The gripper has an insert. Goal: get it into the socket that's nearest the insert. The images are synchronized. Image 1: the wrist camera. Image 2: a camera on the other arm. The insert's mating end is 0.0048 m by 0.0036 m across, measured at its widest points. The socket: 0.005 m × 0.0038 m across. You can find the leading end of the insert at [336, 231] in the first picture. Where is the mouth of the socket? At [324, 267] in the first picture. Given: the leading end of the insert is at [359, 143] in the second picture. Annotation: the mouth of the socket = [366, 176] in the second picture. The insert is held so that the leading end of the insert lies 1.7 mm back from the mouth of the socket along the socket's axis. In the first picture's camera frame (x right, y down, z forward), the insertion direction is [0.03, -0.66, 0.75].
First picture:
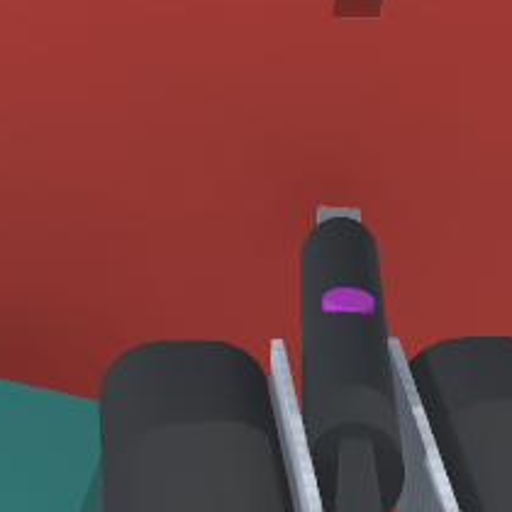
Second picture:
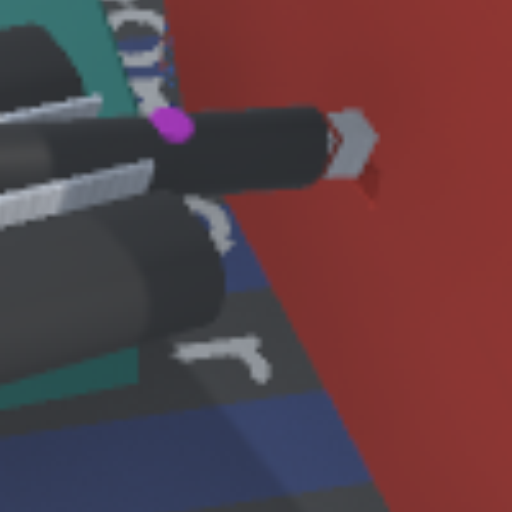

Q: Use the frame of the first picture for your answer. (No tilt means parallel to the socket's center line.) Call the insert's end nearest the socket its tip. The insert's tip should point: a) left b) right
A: a

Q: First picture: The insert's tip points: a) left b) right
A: b
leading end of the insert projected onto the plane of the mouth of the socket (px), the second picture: [375, 136]

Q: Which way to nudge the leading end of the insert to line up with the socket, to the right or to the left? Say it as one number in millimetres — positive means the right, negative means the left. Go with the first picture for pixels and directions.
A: -2

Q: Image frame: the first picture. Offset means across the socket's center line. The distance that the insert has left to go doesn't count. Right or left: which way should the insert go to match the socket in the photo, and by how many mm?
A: Left, 2 mm
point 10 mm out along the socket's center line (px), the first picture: [335, 349]
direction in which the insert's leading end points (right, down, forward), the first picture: [0.13, -0.37, 0.92]

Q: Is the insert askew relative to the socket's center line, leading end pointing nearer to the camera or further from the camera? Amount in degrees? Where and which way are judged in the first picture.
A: 20 degrees further

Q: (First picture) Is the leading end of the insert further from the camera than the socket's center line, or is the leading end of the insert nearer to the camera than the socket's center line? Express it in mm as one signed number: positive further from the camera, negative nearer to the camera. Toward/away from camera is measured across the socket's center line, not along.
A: -6
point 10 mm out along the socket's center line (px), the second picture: [276, 216]
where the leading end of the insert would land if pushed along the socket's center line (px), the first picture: [334, 217]
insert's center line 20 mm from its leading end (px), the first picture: [344, 337]
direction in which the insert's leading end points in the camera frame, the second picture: [0.82, -0.13, 0.56]

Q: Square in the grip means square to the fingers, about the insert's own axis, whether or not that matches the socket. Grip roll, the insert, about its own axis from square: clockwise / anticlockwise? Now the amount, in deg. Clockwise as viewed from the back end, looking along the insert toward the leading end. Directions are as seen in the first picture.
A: 1 degree clockwise
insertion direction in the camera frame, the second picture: [0.84, -0.41, 0.35]
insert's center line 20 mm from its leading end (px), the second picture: [174, 156]
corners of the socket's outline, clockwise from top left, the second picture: [357, 146], [380, 173], [374, 207], [352, 180]

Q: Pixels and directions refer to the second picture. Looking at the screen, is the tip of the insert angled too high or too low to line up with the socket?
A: Too low

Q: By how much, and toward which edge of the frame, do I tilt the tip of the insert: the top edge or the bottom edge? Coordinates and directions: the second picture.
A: 15° toward the top edge
